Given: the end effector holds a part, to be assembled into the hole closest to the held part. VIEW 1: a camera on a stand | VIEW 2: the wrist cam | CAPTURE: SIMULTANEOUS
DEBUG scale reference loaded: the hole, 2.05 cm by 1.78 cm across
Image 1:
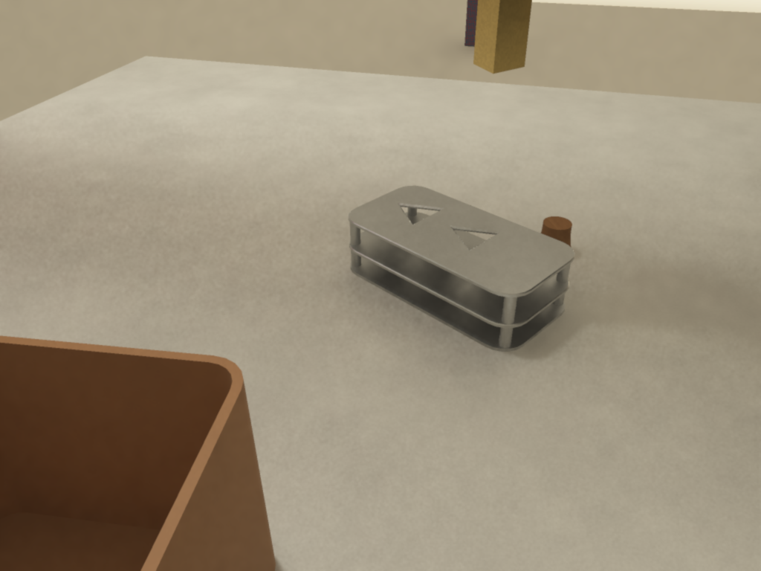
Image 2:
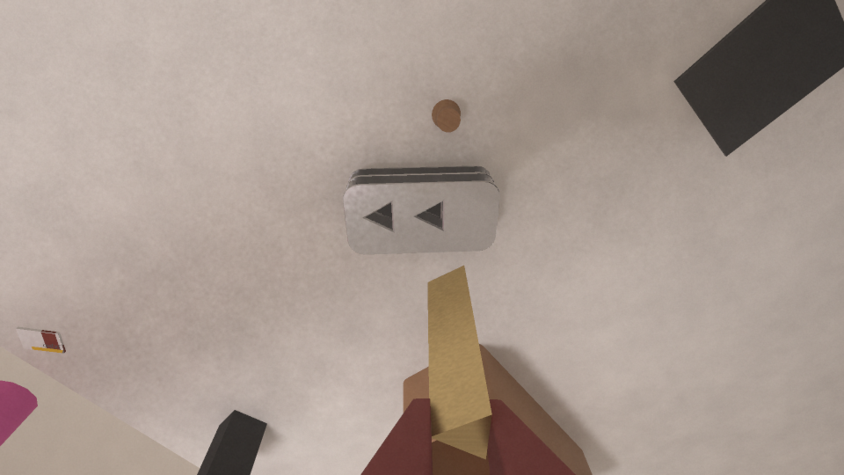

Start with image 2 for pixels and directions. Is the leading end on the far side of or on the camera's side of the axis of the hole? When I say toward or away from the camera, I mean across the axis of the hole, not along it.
Camera's side

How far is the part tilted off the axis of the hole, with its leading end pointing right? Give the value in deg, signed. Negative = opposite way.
2

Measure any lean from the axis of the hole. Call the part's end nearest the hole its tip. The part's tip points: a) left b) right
b

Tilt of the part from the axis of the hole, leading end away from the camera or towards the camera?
Away

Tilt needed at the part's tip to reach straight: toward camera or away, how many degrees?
Toward, 4°

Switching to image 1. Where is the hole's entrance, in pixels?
[473, 235]

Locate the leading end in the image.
[496, 68]

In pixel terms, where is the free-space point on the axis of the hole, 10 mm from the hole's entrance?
[474, 216]

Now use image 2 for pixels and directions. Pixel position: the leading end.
[451, 282]

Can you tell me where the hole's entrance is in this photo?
[433, 215]

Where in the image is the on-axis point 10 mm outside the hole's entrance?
[435, 223]

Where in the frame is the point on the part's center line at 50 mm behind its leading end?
[459, 358]

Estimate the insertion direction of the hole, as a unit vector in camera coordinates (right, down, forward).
[-0.04, -0.51, 0.86]

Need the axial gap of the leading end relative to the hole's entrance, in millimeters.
74.4 mm

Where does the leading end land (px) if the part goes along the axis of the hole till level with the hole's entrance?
[438, 213]

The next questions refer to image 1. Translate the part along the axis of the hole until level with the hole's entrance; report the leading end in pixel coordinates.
[481, 236]
